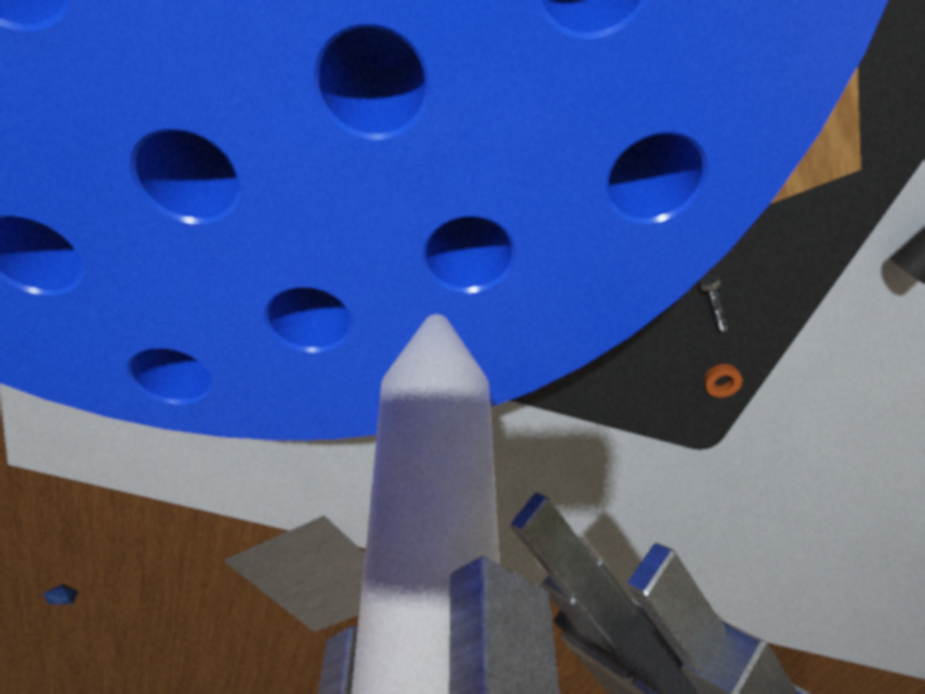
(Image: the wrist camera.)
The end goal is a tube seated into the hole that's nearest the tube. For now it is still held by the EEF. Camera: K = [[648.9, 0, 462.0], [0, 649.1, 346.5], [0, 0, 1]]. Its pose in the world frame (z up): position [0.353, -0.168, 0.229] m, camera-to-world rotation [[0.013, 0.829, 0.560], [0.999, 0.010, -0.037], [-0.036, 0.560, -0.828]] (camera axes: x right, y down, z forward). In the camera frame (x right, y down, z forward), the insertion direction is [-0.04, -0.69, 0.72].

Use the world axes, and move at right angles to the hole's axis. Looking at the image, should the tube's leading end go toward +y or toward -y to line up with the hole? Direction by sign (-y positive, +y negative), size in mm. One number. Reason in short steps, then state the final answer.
Move to the right ≈ 9.3 mm, along [-0.03, 1.00, -0.07]
Move away from the viewer ≈ 6.7 mm, along [0.98, 0.02, -0.17]
y: 9.3 × 1.0 + 6.7 × 0.02 = 9.4 mm
Final answer: -9.4
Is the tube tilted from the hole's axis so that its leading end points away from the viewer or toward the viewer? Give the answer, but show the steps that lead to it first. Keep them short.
Leading end at (436, 323)
50 mm back along its center line: (433, 514)
If it were straight, that would be at (441, 510)
The difference has a component of 4.5 px away from the viewer
At about 3.03 px/mm, that's 4.5 / 3.03 = 1.5 mm
Its rear end leans asin(1.5 / 50) = 2° that way, so its leading end points toward the viewer
Final answer: toward
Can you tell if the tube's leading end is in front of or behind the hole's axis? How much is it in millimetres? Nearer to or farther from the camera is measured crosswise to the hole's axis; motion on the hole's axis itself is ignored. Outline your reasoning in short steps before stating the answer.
Leading end at (436, 323), hole at (469, 255)
Gap along the axis ≈ 35.1 mm
Pushed straight in, it lands at (434, 237)
Its miss has a component of 20.0 px toward the viewer
Scale that way ≈ 2.99 px/mm
Offset = 20.0 / 2.99 = 6.7 mm
Final answer: 6.7 mm in front
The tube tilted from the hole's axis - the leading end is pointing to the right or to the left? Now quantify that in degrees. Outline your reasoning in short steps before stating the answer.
Leading end at (436, 323)
50 mm back along its center line: (433, 514)
If it were straight, that would be at (441, 510)
The difference has a component of 8.5 px to the left
At about 5.56 px/mm, that's 8.5 / 5.56 = 1.5 mm
Its rear end leans asin(1.5 / 50) = 2° that way, so its leading end points to the right
Final answer: 2° right
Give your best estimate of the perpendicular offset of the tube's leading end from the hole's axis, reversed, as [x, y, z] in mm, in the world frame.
[6.3, 9.4, -1.9]
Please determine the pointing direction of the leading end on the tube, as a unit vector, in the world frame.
[-0.20, -0.05, -0.98]
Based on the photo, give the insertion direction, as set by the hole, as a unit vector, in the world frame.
[-0.17, -0.08, -0.98]
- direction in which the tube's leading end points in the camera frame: [-0.01, -0.72, 0.70]
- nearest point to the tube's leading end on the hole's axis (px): (476, 342)
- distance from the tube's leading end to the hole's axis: 11.4 mm
